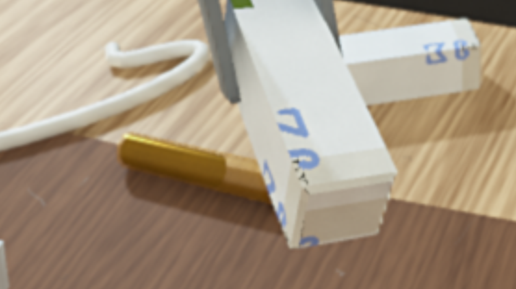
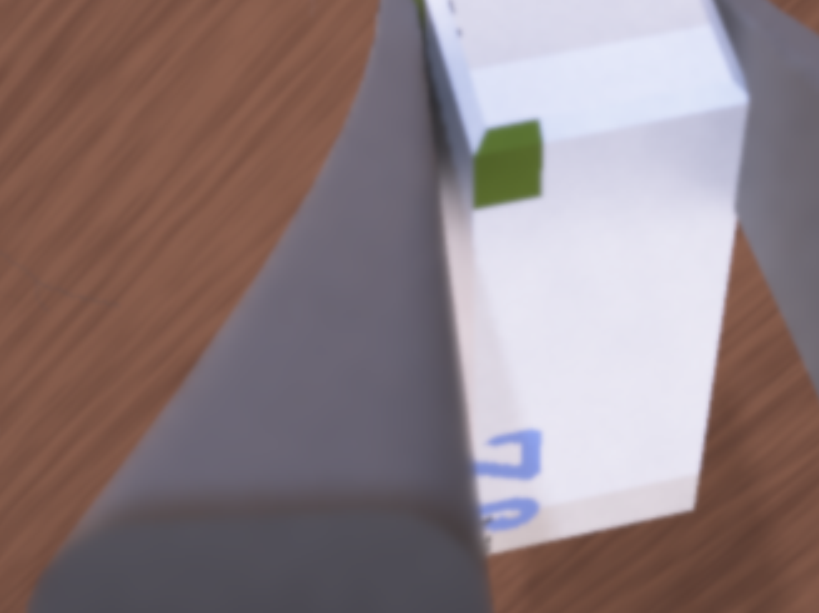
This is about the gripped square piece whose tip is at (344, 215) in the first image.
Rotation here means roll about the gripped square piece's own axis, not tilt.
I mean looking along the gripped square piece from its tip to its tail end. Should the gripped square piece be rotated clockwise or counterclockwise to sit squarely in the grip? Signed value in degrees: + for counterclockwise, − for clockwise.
10

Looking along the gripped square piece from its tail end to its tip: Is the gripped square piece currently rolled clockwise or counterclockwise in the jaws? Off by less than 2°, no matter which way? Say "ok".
counterclockwise

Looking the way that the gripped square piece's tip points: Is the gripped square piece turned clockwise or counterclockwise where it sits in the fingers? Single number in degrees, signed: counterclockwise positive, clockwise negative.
10

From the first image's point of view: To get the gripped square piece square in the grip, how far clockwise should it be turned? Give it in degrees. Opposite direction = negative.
-10
